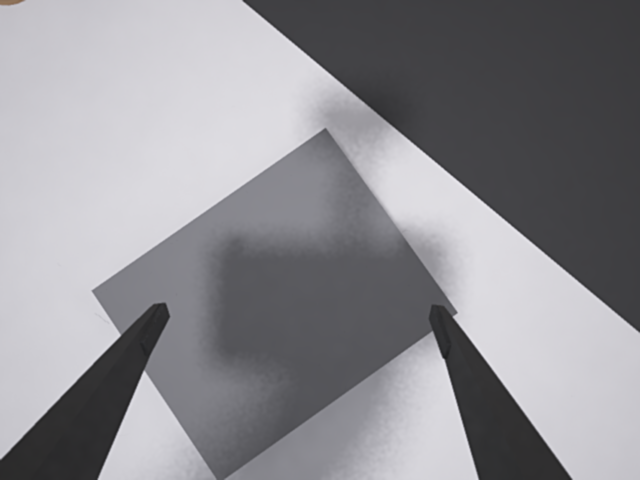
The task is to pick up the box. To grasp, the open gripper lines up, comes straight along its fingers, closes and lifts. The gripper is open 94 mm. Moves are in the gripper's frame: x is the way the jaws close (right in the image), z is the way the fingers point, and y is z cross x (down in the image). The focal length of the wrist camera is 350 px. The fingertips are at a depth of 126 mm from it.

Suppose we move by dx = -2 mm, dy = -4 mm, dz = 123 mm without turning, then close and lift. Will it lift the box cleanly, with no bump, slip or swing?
No.
